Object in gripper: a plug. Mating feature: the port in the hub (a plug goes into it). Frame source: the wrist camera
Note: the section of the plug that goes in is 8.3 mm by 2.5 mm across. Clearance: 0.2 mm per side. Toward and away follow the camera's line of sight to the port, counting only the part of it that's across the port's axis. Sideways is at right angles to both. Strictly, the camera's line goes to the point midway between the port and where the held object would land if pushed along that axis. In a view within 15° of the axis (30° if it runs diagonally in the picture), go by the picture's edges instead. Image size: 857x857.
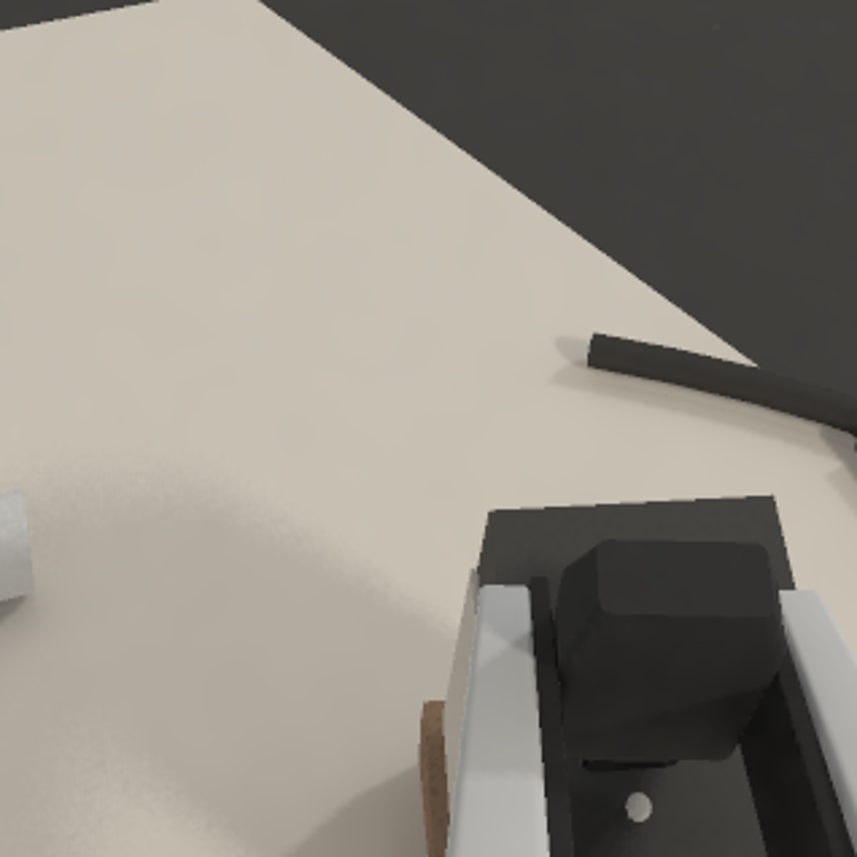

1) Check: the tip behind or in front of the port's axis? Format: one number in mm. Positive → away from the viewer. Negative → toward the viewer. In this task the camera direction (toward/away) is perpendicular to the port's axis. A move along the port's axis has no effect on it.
-0.5

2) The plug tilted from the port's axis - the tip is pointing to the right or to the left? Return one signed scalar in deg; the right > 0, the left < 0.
2

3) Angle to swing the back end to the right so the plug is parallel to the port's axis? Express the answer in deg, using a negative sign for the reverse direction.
2

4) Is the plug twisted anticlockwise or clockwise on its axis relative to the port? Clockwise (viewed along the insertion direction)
clockwise

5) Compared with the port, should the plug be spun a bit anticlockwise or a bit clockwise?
anticlockwise

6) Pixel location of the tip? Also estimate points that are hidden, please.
[625, 745]

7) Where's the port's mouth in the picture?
[629, 750]

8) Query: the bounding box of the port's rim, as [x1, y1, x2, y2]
[577, 728, 682, 772]

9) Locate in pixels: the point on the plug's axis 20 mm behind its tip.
[655, 659]

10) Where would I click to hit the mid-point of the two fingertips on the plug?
[643, 654]

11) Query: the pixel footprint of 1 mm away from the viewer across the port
12.4

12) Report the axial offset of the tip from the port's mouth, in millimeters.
1.9

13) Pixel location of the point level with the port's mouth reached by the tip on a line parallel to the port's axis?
[622, 751]
